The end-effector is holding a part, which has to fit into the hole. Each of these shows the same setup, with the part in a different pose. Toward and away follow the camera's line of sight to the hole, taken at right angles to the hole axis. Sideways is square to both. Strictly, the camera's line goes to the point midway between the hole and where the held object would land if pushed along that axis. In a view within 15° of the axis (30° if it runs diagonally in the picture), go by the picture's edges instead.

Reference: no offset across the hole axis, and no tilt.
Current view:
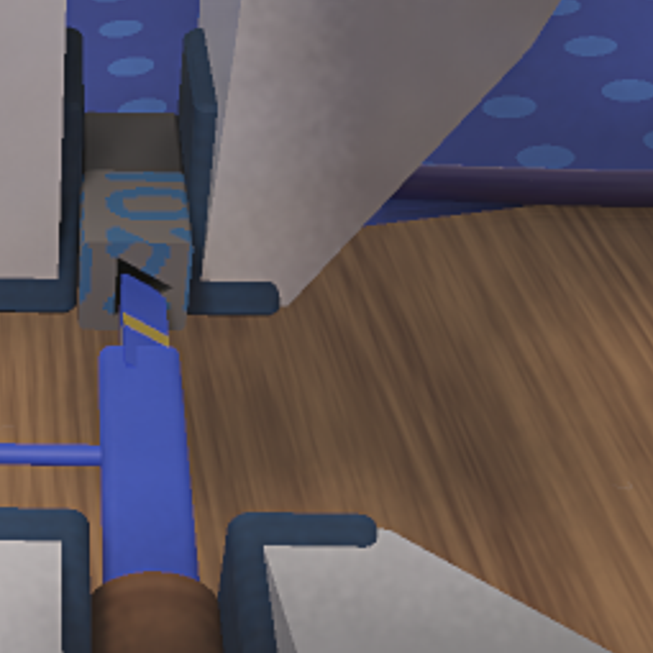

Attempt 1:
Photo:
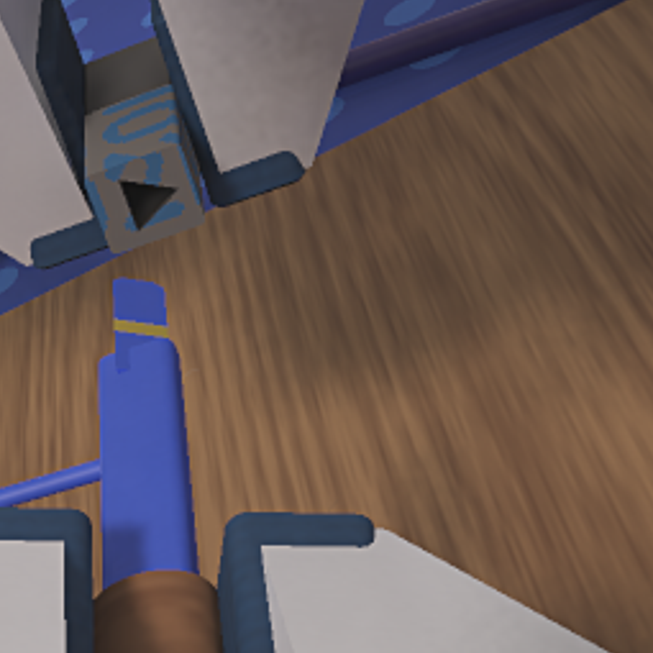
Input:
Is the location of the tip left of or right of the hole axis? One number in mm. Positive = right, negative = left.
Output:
-1
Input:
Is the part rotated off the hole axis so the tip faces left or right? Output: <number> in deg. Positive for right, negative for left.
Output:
-0.2
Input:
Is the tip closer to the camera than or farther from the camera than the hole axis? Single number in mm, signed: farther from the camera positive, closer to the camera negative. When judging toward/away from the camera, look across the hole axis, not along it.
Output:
0
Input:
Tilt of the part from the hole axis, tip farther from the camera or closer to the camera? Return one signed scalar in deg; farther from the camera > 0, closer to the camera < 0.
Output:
0.1
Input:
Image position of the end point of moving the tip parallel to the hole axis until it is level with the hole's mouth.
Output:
(130, 199)

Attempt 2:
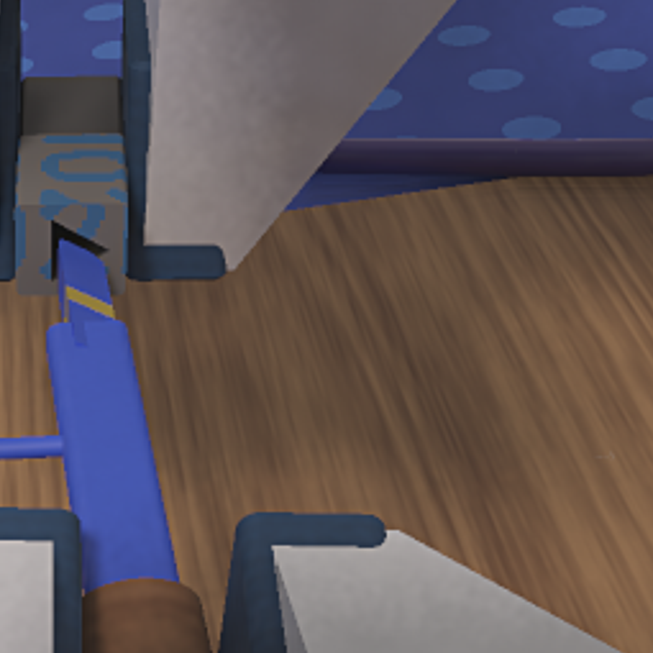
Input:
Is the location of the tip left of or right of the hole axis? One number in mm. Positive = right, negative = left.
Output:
0
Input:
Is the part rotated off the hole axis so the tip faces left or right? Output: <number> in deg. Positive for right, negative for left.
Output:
-6.1
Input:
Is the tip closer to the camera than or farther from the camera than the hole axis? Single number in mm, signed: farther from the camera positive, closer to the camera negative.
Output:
0
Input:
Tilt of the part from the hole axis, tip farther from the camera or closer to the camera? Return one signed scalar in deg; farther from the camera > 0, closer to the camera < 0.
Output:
-5.6
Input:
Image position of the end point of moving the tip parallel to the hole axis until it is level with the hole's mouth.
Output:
(71, 250)

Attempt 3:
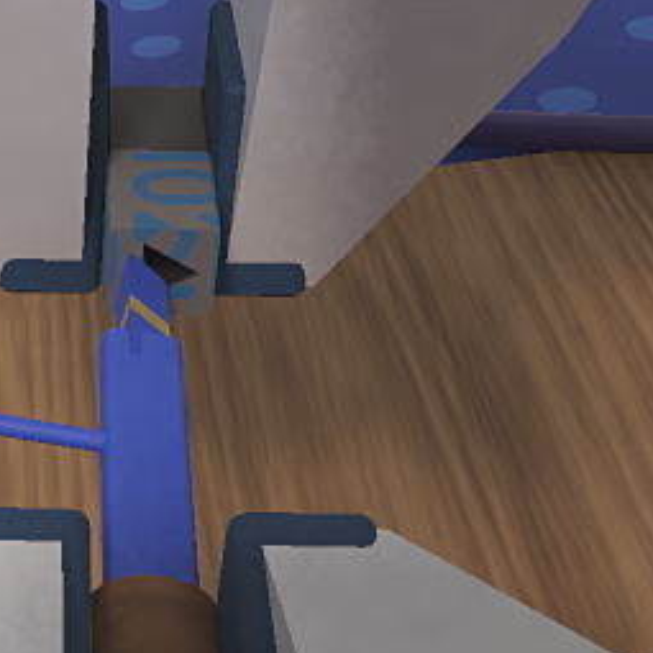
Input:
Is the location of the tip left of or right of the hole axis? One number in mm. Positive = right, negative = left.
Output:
-2
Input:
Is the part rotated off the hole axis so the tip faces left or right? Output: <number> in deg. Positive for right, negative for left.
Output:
0.0
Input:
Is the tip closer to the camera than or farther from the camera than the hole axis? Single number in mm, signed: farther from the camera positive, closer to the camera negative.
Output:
-1
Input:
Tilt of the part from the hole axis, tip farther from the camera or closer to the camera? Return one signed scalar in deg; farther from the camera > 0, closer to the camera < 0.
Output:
0.0
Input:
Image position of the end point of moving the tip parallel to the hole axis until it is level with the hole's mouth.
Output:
(136, 267)

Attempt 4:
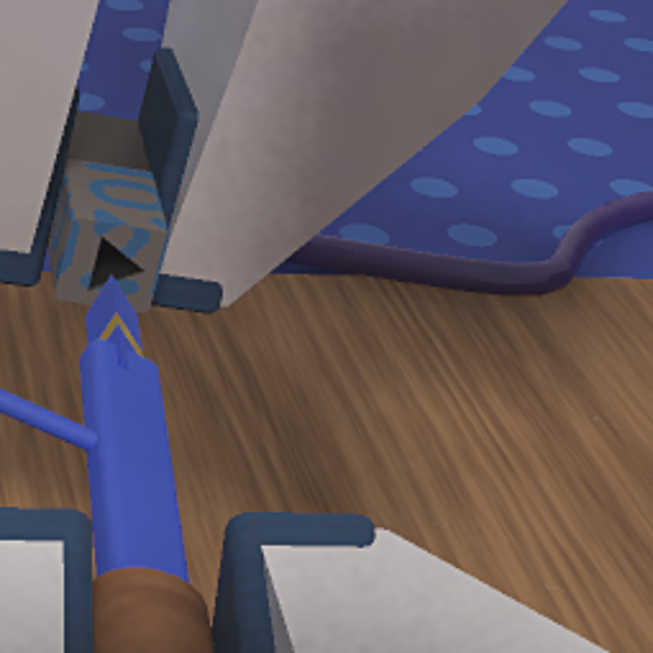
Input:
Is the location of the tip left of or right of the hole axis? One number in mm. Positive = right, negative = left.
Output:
-1
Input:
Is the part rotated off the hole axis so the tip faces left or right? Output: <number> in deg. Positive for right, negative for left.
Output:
2.4
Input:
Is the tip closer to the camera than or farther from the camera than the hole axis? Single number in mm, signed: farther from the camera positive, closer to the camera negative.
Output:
-4
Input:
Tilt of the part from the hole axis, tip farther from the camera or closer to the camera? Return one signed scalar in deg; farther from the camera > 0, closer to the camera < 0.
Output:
-0.5
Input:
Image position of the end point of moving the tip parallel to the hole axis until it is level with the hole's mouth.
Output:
(97, 225)

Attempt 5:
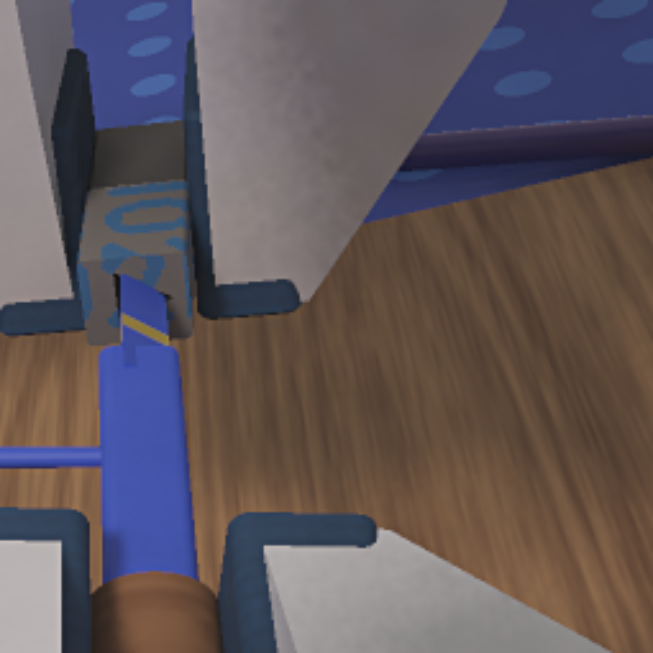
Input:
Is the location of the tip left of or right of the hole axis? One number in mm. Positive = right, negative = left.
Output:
0
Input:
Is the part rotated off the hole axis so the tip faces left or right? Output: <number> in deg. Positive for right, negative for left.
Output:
-4.1
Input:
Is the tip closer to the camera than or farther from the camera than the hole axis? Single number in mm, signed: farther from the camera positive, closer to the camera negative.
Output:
-1
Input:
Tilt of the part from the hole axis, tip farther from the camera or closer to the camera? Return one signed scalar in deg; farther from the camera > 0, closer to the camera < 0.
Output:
0.5
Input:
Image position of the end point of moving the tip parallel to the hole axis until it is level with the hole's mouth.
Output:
(134, 286)

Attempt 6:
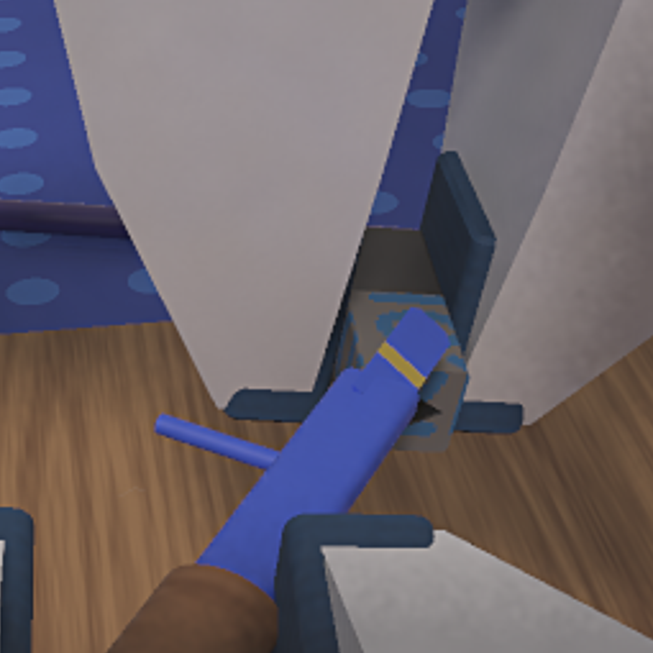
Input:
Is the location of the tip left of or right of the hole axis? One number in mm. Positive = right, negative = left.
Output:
3
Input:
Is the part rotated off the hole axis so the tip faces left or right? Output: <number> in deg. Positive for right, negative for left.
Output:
26.0
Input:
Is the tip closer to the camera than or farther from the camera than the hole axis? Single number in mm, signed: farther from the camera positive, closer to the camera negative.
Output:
-8
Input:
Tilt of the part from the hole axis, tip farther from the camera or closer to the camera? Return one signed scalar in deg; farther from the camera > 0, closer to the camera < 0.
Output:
12.8
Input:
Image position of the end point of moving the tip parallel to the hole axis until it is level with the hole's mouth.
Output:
(425, 322)

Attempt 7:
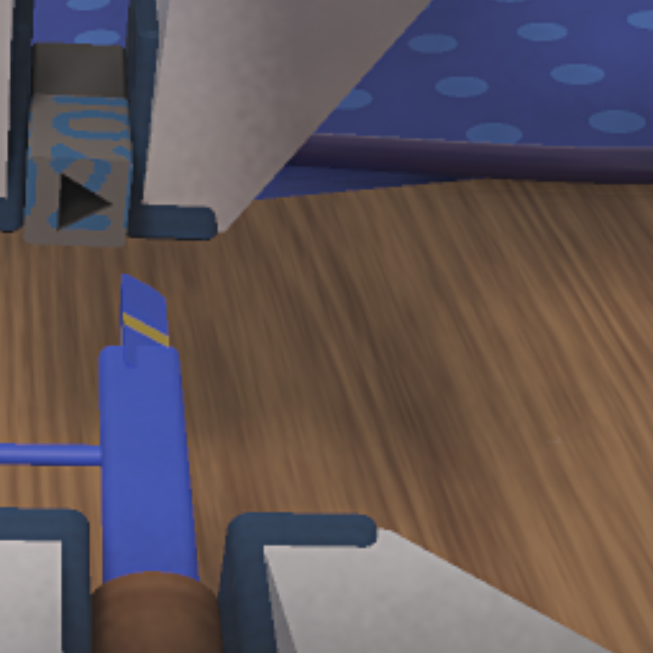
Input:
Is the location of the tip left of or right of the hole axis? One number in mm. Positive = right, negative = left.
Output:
5
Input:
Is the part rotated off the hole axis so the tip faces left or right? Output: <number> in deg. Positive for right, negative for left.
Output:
0.0
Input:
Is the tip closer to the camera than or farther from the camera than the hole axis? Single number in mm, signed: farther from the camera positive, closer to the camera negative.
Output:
2
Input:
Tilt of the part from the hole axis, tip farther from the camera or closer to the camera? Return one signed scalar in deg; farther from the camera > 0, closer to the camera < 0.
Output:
0.0
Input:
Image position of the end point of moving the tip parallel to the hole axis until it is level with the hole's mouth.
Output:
(131, 223)
